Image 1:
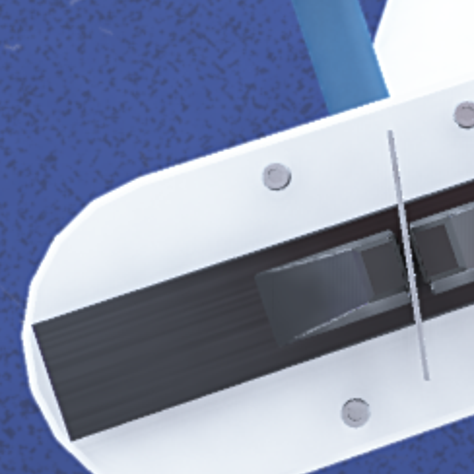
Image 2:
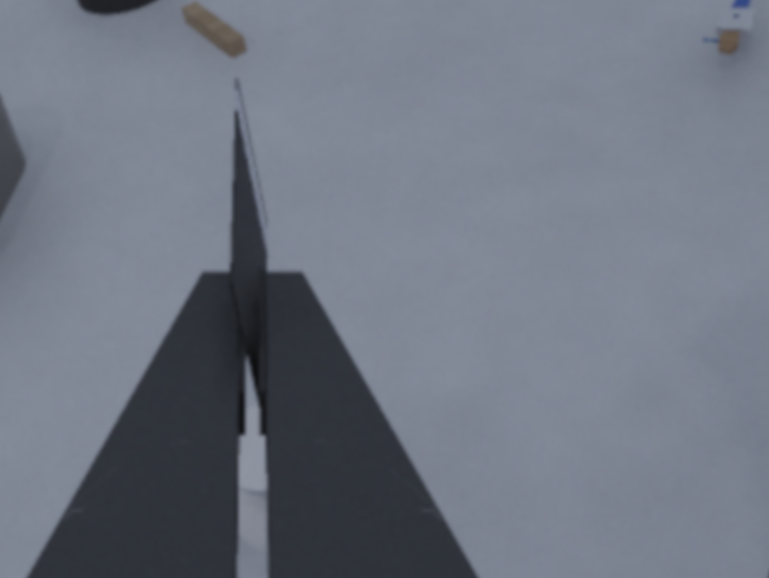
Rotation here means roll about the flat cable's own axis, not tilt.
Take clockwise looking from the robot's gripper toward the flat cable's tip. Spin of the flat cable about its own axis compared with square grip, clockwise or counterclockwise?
Counterclockwise

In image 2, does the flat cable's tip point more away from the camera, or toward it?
Away

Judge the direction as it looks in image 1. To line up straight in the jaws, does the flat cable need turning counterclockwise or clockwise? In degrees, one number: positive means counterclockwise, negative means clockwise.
10
